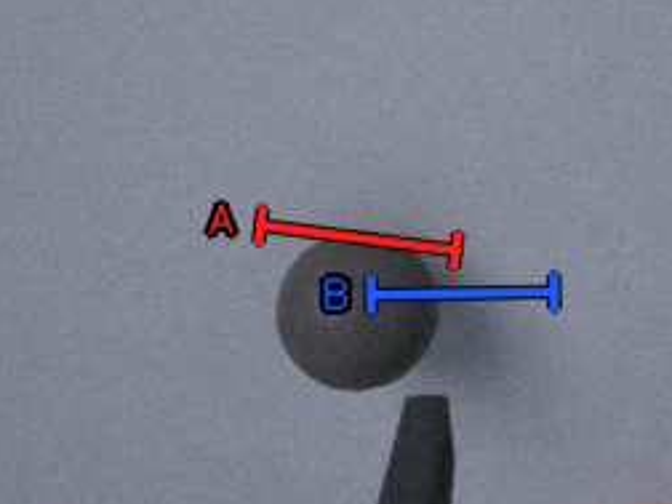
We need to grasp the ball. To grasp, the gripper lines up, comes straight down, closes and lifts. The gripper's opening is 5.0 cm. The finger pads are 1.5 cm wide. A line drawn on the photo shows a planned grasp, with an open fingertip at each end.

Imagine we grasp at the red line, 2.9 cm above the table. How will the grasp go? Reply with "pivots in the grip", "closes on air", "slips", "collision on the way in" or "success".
closes on air
